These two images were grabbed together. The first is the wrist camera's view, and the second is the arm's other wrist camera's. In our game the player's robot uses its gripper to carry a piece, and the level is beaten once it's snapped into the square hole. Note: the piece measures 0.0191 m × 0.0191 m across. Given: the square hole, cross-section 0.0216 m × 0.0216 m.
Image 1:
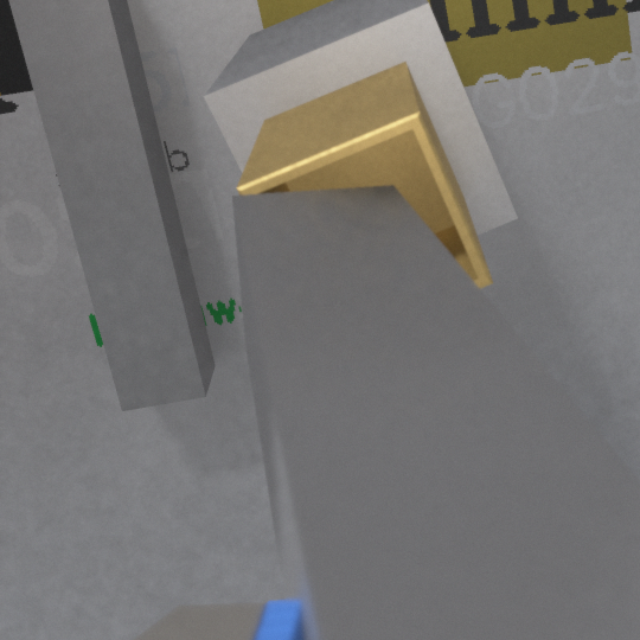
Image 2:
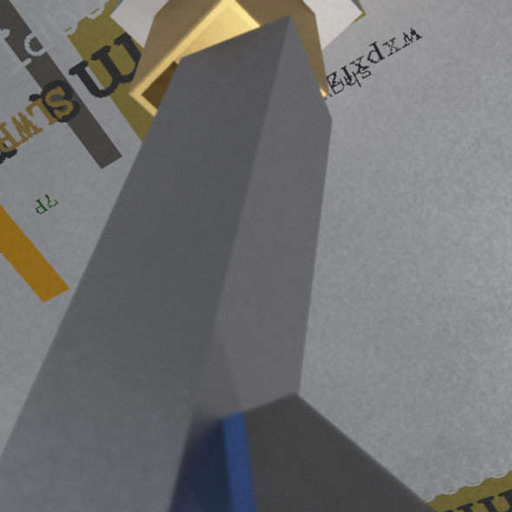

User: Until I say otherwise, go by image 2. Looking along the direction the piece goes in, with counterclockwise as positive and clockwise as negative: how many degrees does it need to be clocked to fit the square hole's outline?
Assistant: 21°

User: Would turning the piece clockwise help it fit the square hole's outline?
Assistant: No.

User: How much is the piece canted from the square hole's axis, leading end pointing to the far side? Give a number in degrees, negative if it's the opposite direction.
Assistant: -5

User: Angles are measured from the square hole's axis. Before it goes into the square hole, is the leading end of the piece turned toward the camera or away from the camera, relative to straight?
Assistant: toward

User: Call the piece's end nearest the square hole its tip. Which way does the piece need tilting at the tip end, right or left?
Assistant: Left

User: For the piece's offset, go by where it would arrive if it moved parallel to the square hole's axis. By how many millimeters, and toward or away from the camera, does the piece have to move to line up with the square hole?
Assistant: 4 mm away from the camera.

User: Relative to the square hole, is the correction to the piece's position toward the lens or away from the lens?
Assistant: Away from the lens
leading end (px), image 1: (319, 266)
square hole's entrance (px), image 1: (368, 238)
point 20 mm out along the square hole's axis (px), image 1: (370, 287)
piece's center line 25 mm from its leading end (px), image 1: (345, 330)
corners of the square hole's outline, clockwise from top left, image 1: (253, 195), (412, 128), (478, 278), (327, 342)
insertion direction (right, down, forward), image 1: [-0.16, -0.33, 0.93]
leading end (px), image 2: (257, 89)
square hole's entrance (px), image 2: (227, 94)
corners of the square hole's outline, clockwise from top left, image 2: (228, 4), (316, 94), (226, 174), (140, 94)
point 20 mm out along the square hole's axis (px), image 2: (223, 141)
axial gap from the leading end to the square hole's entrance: 7 mm
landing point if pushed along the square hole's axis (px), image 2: (257, 73)
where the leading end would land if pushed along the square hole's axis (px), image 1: (321, 250)
